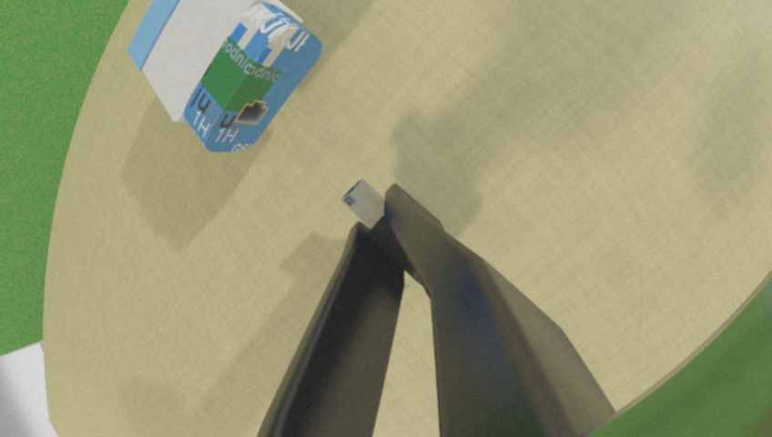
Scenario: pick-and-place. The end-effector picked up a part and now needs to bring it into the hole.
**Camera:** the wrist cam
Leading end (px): x=351, y=189
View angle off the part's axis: 85°
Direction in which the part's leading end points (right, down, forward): [-0.72, -0.70, -0.05]
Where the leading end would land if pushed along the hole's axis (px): x=276, y=108
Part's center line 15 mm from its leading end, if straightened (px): x=378, y=220
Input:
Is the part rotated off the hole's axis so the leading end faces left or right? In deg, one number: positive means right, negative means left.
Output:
-4
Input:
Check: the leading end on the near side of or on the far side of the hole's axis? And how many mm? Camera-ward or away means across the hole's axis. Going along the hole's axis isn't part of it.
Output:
Far side, 8.4 mm
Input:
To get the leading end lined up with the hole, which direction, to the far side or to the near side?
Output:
Near side
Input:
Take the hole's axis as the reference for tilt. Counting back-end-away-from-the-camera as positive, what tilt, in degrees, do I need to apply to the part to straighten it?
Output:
-10 degrees
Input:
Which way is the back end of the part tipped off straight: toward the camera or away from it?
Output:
The back end is tipped away from the camera.
